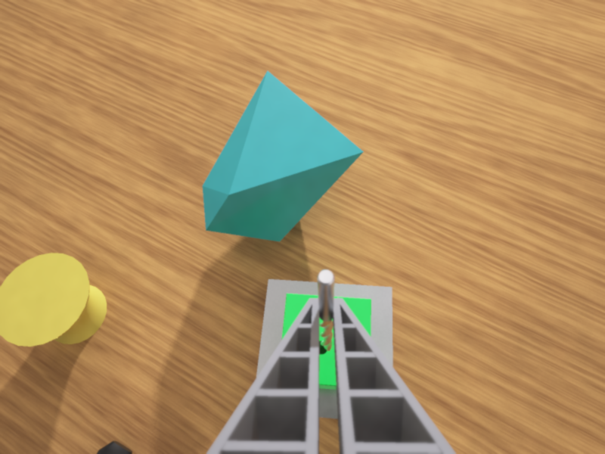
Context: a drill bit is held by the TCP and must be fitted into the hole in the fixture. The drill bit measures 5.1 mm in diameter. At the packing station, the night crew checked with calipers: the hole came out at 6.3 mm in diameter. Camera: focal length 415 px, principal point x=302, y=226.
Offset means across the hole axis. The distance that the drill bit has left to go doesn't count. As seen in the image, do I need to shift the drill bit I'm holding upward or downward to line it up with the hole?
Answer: upward

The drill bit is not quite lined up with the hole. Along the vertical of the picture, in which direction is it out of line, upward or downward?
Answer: Downward

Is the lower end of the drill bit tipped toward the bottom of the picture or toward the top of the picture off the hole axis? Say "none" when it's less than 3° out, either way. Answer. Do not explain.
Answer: Down

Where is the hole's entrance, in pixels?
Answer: x=321, y=347

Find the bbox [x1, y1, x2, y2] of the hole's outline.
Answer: [314, 340, 327, 354]

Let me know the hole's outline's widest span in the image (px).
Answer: 14 px

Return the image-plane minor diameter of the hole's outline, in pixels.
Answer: 13 px

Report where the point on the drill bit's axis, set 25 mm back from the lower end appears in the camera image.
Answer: x=326, y=328

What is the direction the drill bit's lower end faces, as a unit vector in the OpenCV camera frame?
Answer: [0.05, 0.52, 0.86]

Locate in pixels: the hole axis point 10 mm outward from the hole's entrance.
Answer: x=321, y=343

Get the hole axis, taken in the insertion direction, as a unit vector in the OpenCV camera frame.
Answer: [0.05, 0.43, 0.90]

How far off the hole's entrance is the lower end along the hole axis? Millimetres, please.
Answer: Unclear from nearly end-on: roughly 8 to 30 mm. A side view would settle it.

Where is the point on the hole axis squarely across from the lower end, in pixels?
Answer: x=321, y=341

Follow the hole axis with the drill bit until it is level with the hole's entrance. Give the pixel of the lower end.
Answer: x=326, y=351

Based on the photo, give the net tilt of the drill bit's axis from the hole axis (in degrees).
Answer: 5.4°

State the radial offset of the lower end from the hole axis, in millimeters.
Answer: 2.9 mm
